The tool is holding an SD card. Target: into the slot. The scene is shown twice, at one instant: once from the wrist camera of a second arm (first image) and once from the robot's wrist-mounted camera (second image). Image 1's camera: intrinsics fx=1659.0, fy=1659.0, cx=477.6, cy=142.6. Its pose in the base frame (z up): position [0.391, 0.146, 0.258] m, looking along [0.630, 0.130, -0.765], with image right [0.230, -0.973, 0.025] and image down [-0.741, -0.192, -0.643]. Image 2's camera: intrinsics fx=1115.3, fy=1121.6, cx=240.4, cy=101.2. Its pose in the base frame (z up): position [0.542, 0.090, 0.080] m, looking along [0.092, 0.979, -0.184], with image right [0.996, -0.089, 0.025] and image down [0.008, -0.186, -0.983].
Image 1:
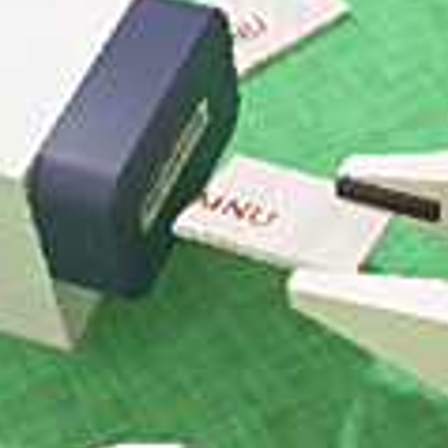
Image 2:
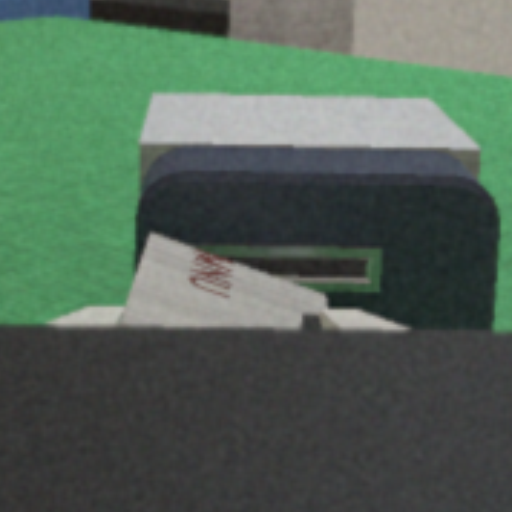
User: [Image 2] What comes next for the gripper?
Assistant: Tilt the SD card's back end 2 degrees to the right, pivoting on its leading end. Roll it 19 degrees anticlockwise, as seen from its back end. Shift the SD card 5.8 mm to the right and 3.5 mm further from the camera. Then slide it straight in.
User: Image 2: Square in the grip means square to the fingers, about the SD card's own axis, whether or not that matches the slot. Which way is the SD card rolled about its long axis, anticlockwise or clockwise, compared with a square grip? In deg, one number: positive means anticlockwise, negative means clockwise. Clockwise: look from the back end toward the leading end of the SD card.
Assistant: -19
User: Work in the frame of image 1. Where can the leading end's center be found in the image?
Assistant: (205, 192)
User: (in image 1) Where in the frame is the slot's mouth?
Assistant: (175, 163)
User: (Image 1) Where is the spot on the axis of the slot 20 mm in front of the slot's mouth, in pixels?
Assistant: (281, 191)
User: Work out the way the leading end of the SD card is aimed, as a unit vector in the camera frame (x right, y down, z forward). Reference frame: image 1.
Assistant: [-0.94, -0.26, 0.21]
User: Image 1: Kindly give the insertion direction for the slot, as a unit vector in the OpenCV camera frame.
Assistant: [-0.96, -0.24, 0.17]
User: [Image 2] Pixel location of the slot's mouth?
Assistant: (279, 268)
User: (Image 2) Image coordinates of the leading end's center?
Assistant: (235, 270)
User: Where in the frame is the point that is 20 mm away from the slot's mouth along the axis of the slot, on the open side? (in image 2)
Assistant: (289, 324)
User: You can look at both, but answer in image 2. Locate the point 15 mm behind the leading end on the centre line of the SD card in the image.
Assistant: (232, 311)
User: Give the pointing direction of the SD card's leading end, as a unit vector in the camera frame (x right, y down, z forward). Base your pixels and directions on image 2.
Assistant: [0.02, -0.17, 0.99]
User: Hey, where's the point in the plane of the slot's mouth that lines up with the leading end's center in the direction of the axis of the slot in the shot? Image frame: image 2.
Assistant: (234, 249)
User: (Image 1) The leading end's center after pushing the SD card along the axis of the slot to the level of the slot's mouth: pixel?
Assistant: (159, 180)
